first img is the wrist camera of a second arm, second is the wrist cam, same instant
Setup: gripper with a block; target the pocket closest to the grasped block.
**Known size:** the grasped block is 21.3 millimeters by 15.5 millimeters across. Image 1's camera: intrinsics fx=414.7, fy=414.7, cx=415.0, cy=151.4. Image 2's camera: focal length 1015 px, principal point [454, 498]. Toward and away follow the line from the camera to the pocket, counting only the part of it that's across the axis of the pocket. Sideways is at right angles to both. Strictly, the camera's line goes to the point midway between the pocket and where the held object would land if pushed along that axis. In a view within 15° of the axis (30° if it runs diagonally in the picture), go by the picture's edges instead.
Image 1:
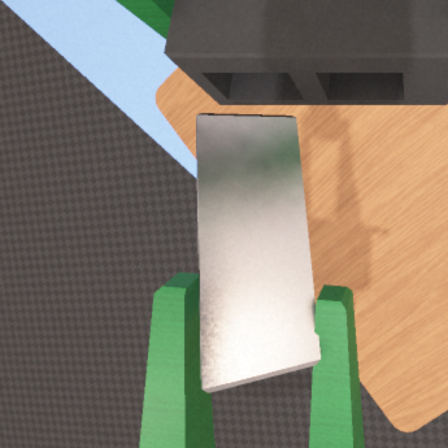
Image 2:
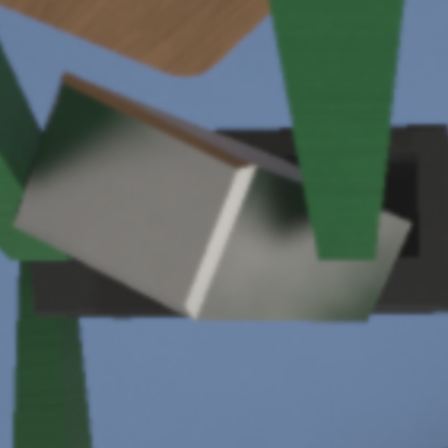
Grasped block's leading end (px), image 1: [245, 126]
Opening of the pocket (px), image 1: [256, 87]
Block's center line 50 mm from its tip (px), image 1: [258, 346]
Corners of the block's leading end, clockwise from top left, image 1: [201, 112], [291, 115], [281, 136], [200, 136]
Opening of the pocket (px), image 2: [349, 206]
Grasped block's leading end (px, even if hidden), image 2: [327, 242]
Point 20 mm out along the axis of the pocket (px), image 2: [327, 189]
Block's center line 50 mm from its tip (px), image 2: [153, 201]
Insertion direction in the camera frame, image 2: [0.05, -0.16, 0.99]
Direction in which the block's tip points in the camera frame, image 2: [0.23, -0.16, 0.96]
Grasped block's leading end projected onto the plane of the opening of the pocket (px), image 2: [342, 249]
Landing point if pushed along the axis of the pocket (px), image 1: [252, 75]
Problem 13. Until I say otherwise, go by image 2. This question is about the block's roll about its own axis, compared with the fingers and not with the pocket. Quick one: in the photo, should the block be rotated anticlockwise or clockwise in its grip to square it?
It should be rotated anticlockwise in its grip.
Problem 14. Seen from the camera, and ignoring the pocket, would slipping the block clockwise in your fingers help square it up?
No
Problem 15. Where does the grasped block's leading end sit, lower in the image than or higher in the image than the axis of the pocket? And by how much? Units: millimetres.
Lower, 7 mm
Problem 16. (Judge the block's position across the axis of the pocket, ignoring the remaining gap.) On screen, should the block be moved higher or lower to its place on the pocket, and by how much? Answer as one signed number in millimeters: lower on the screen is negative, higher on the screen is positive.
+7 mm
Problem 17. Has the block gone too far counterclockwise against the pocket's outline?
No
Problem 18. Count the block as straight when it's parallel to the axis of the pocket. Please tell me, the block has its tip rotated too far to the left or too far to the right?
Too far to the right.
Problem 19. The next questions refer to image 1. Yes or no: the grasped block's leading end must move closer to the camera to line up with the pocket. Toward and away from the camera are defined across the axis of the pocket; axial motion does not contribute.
No
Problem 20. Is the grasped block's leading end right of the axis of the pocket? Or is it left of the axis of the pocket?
Left
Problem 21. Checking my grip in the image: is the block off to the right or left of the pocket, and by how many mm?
Left, 1 mm
